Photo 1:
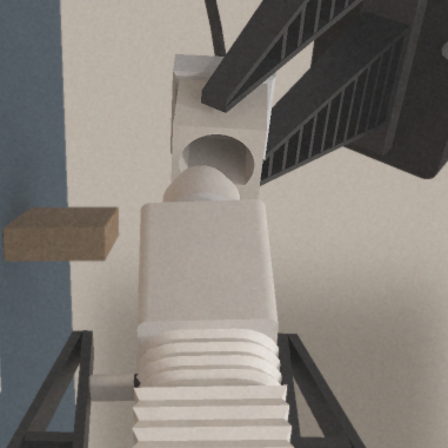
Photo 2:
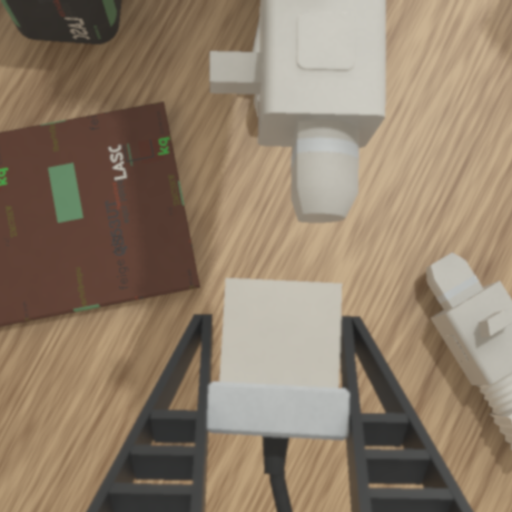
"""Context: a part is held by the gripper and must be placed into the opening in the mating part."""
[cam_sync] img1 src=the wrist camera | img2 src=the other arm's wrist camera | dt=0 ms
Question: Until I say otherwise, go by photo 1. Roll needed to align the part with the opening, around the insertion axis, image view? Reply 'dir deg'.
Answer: cw 3
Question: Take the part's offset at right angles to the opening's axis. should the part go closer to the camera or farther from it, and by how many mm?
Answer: farther from the camera, 5 mm
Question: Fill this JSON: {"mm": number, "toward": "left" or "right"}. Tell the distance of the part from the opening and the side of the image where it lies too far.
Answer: {"mm": 3, "toward": "left"}
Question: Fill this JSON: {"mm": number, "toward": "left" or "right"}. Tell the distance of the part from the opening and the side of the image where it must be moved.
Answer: {"mm": 3, "toward": "right"}
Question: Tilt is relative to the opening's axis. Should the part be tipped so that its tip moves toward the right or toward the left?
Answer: Its tip should move toward the right.
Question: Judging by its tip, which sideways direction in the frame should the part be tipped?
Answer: Right
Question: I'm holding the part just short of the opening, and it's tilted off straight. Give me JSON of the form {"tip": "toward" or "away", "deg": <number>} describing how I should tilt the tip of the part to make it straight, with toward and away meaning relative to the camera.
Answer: {"tip": "away", "deg": 2}
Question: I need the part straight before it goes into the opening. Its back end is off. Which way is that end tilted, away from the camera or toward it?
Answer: Away from the camera.
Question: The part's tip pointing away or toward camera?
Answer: toward
